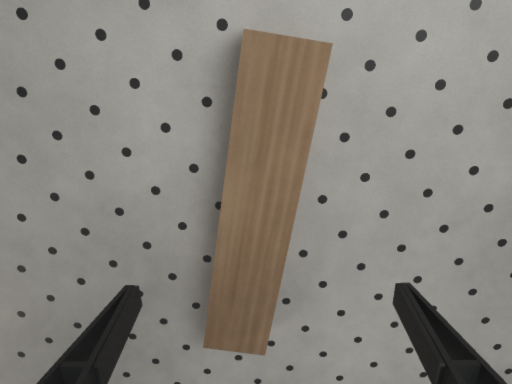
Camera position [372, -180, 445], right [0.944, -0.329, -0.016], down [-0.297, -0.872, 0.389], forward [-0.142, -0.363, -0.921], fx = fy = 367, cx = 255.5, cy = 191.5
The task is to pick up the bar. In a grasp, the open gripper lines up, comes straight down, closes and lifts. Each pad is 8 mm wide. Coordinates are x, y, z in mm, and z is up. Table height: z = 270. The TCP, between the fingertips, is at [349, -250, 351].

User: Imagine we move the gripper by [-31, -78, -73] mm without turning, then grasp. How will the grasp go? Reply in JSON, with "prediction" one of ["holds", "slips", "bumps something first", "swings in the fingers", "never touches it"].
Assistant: {"prediction": "holds"}

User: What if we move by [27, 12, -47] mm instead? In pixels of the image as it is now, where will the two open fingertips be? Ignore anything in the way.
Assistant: [222, 181] and [416, 178]

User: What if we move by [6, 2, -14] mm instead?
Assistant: [165, 260] and [395, 257]
